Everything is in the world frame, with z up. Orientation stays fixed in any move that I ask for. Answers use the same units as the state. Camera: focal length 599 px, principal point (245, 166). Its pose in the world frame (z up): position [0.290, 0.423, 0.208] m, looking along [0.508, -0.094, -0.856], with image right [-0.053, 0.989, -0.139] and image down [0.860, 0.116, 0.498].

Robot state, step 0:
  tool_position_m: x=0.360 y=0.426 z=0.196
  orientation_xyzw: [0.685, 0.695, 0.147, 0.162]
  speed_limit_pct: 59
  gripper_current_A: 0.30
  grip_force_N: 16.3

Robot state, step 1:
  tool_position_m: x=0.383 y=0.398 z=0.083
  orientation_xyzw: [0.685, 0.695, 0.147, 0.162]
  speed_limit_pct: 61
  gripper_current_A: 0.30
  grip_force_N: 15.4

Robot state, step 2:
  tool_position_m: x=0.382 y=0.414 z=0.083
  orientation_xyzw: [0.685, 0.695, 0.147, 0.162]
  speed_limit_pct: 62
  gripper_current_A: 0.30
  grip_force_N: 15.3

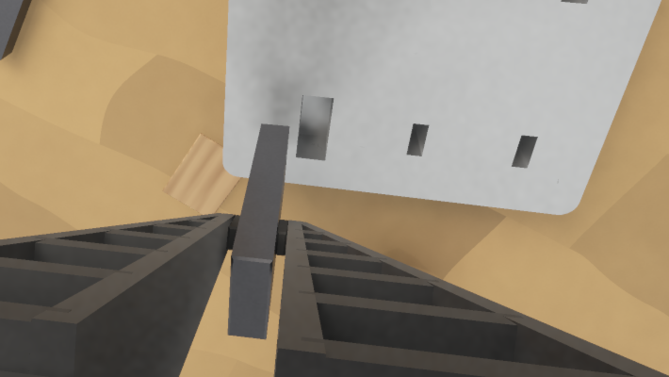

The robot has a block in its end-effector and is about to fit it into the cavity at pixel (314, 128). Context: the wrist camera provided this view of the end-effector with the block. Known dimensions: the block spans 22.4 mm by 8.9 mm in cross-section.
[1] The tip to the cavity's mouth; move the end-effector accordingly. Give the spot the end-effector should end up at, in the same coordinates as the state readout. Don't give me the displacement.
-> x=0.379 y=0.426 z=0.066
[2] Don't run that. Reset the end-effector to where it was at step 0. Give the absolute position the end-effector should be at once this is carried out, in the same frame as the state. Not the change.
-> x=0.360 y=0.426 z=0.196
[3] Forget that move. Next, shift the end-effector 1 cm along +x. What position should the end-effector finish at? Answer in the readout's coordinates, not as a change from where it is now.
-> x=0.392 y=0.414 z=0.083
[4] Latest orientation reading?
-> [0.685, 0.695, 0.147, 0.162]
